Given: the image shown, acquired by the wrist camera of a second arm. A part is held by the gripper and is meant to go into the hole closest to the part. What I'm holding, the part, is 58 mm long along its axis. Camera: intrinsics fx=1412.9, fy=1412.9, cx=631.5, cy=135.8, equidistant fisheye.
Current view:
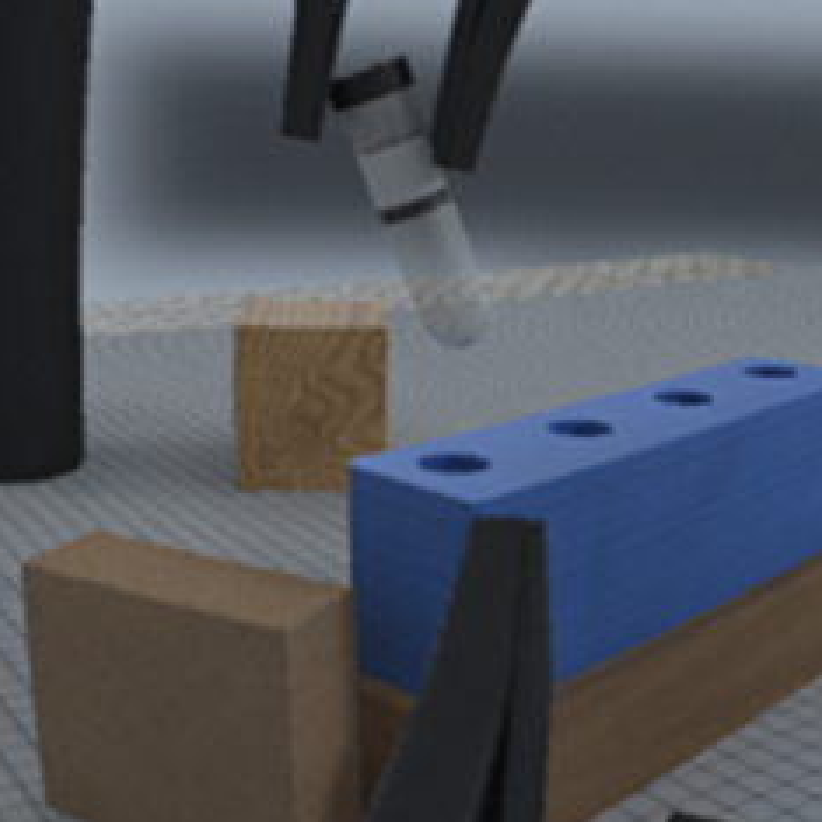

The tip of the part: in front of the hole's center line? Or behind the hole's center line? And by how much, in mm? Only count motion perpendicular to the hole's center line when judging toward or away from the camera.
Hard to tell from this view: probably between 6.0 mm in front and 5.0 mm behind. A closer look or another angle would help.
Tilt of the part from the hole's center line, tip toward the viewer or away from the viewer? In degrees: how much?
4 degrees away
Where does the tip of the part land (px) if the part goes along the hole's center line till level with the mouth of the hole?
[465, 466]
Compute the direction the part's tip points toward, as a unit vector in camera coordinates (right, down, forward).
[0.32, 0.93, 0.15]
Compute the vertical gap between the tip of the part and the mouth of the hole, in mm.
25.6
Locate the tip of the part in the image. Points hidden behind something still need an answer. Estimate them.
[467, 344]
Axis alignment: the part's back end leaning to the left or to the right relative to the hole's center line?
Left
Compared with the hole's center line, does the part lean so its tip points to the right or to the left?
Right
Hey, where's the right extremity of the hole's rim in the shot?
[490, 463]
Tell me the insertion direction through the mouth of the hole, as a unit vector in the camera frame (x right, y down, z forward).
[-0.03, 1.00, 0.05]
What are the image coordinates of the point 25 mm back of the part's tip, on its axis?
[423, 228]
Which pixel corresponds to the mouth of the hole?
[453, 462]
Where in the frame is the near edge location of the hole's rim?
[453, 473]
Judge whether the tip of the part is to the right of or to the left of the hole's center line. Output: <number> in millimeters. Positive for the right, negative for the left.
+2.5
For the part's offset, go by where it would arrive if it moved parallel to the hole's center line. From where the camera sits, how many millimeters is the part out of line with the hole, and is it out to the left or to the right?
2.5 mm, to the right
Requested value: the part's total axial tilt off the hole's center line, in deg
22
